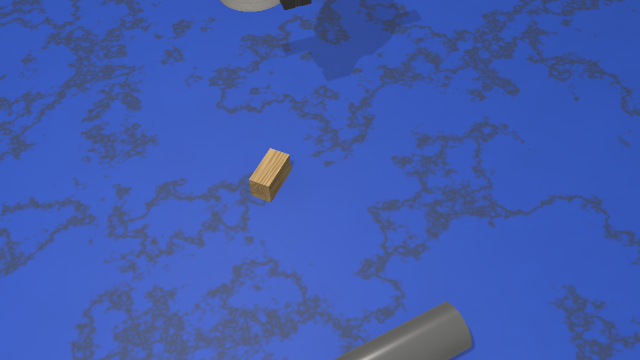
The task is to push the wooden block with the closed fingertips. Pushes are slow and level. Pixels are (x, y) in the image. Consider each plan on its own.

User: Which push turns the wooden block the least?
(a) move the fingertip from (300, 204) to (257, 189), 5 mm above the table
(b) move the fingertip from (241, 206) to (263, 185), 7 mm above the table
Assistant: (b)

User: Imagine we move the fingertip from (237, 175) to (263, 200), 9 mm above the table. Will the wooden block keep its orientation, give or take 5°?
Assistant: No.

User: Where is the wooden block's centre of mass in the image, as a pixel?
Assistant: (270, 175)
